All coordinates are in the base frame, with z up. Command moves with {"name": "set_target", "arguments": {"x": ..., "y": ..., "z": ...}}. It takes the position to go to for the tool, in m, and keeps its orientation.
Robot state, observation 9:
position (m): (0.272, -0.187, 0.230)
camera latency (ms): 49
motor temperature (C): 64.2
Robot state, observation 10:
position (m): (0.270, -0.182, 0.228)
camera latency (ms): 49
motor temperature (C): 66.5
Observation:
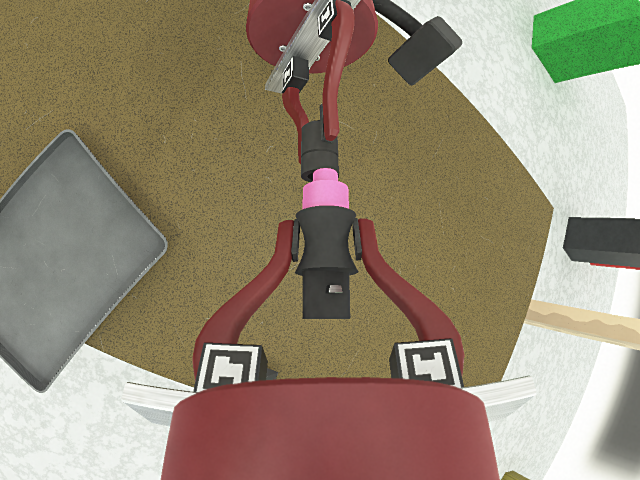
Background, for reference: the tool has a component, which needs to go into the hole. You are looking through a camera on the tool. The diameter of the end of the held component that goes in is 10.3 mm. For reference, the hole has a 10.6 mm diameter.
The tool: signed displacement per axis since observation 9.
(-0.002, 0.005, -0.002)
